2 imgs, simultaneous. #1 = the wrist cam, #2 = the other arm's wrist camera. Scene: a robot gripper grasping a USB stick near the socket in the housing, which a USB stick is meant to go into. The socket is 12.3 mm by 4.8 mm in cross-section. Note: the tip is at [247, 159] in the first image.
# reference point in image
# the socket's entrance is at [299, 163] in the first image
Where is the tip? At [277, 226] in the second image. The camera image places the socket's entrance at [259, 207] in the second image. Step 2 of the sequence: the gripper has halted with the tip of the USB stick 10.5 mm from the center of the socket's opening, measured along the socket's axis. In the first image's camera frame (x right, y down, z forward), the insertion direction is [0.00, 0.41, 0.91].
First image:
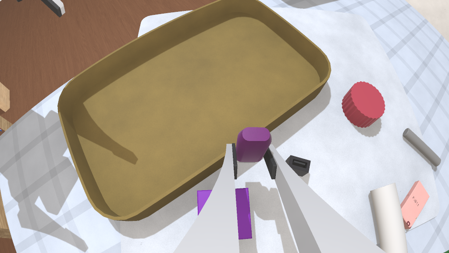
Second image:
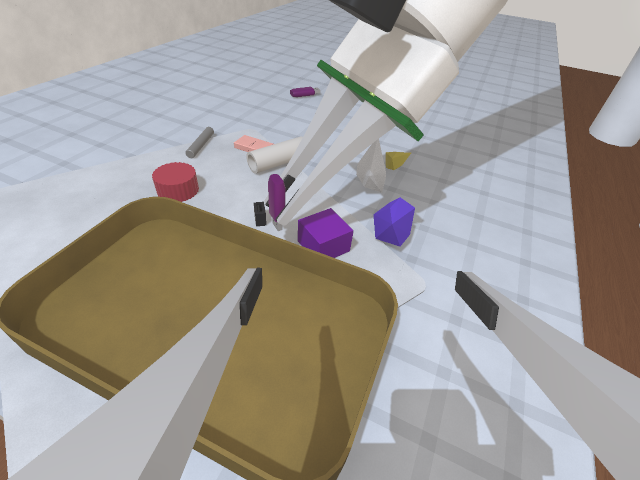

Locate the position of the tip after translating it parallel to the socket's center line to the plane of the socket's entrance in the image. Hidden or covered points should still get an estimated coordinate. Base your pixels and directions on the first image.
[245, 163]

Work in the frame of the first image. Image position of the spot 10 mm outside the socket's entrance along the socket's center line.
[303, 160]

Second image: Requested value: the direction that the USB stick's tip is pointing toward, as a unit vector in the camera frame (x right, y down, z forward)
[-0.07, 0.72, 0.69]

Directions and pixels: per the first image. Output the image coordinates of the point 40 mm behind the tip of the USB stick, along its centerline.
[254, 140]

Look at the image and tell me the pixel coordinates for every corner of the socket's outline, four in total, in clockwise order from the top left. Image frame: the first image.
[293, 158], [307, 162], [306, 168], [292, 164]

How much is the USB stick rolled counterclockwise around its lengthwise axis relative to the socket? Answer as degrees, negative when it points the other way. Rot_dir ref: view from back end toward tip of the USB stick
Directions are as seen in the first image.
+16

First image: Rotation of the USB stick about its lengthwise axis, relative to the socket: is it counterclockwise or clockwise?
counterclockwise

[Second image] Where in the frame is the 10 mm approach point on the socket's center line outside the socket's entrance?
[259, 199]

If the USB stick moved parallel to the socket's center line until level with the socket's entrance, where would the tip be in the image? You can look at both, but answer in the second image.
[277, 235]

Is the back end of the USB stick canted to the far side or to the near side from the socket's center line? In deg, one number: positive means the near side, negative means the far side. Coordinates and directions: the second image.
0
